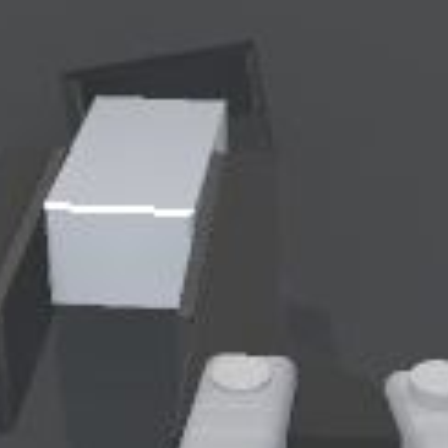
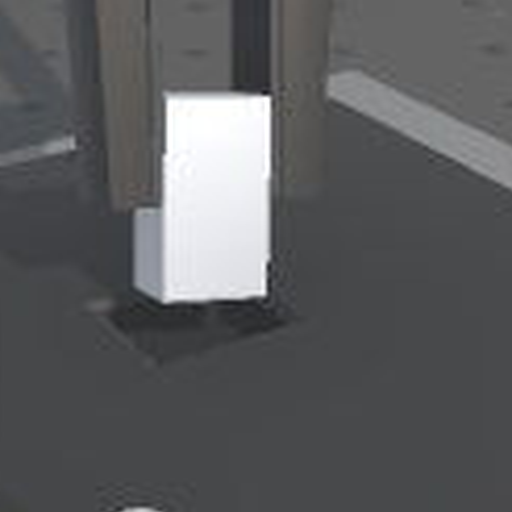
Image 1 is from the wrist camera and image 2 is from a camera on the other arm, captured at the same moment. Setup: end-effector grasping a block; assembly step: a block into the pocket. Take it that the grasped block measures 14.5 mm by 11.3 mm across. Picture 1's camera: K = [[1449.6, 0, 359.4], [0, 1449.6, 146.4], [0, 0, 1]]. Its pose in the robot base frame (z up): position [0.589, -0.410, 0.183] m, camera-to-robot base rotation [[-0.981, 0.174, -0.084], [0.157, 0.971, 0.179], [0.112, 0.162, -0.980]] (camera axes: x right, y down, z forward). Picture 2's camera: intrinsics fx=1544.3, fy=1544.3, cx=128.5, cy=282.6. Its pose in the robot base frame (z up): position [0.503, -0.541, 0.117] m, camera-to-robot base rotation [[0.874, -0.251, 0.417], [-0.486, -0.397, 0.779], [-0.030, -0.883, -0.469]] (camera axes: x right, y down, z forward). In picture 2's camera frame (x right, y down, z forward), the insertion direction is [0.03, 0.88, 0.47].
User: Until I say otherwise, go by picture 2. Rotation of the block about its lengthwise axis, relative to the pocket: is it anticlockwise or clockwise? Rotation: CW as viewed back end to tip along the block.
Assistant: Clockwise
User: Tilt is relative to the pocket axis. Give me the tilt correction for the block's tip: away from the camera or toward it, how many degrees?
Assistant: Away from the camera, 18°
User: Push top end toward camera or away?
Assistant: toward
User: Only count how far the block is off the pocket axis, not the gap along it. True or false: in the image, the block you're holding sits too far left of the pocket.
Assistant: False
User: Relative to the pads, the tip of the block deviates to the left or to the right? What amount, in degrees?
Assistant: 2 degrees left
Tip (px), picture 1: x=163, y=142
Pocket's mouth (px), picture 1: x=172, y=138
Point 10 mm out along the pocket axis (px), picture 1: x=171, y=153
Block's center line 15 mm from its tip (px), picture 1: x=140, y=203
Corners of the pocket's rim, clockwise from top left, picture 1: x=71, y=81, x=246, y=51, x=271, y=194, x=99, y=224
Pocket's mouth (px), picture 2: x=192, y=311
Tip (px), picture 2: x=199, y=293
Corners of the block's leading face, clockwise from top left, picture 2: x=135, y=289, x=233, y=284, x=266, y=298, x=163, y=303
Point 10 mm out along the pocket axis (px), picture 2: x=192, y=245
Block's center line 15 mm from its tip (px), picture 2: x=201, y=182
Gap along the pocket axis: 2.5 mm
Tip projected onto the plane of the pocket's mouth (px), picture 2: x=200, y=310
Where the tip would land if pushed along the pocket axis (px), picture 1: x=163, y=139
